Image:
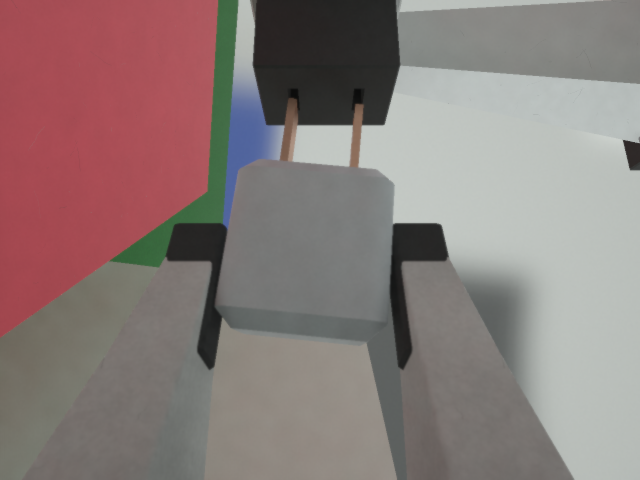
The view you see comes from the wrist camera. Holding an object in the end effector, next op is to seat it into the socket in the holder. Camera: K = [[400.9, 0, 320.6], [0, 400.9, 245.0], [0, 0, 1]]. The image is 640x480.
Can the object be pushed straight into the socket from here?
No. Swing the object's tail end 6 deg right, pivoting on its tip. Then push it straight in.
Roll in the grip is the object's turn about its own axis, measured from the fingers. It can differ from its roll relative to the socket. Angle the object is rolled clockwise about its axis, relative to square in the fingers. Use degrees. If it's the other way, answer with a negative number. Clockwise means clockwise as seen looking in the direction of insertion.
0
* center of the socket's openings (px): [325, 99]
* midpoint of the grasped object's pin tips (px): [325, 109]
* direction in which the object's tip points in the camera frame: [0.10, -0.95, 0.29]
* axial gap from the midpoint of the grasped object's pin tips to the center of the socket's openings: 2.4 mm
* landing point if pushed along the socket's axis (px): [325, 99]
